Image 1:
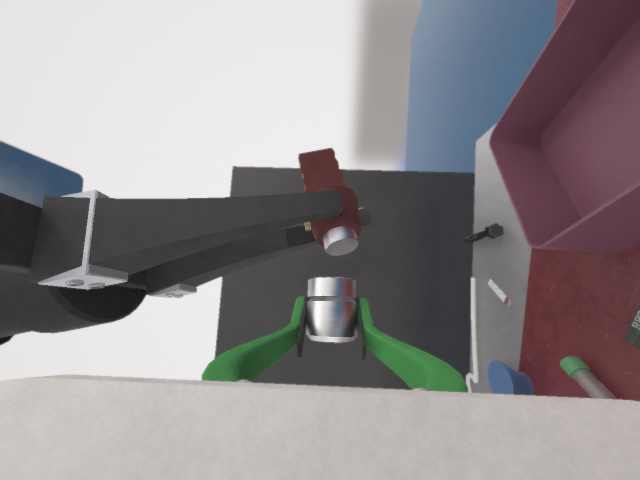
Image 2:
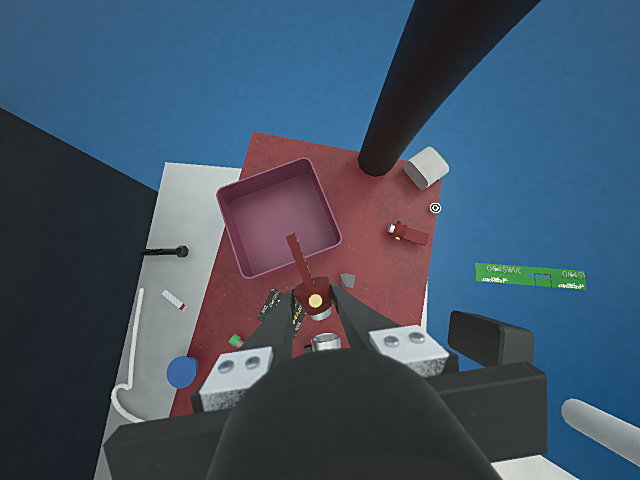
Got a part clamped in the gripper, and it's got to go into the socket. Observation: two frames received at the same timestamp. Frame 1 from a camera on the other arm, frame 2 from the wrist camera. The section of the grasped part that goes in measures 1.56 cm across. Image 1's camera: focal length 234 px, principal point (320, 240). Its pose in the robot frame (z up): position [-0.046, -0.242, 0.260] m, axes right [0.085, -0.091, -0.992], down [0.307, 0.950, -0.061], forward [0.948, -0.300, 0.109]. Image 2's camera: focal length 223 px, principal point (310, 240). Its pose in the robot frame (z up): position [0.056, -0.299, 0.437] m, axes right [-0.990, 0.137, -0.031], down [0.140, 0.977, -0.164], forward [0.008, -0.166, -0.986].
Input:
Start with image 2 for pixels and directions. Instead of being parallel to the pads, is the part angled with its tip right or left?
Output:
Right

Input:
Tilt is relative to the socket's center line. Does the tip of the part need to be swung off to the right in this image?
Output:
No.

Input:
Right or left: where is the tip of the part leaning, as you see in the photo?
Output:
right

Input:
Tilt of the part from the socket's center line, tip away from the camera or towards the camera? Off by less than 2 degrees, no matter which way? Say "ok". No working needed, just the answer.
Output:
Away

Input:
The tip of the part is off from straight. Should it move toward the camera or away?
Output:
toward

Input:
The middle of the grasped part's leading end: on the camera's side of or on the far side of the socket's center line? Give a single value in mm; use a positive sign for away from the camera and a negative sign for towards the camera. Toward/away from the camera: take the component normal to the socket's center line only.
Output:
4.5

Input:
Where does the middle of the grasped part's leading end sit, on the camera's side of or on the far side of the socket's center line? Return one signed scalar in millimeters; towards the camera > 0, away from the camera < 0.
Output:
-4.5
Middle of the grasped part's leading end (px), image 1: (342, 247)
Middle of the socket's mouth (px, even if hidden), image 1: (332, 280)
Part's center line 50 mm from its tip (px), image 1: (320, 172)
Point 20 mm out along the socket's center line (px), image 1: (332, 237)
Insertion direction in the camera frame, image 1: [-0.03, 0.95, -0.31]
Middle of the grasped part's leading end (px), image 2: (321, 314)
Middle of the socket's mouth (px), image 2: (325, 337)
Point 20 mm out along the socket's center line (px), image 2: (321, 309)
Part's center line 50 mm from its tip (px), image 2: (298, 253)
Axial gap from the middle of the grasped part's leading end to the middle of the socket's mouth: 15.0 mm
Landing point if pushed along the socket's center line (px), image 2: (324, 335)
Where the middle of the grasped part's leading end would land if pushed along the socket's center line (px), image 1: (342, 280)
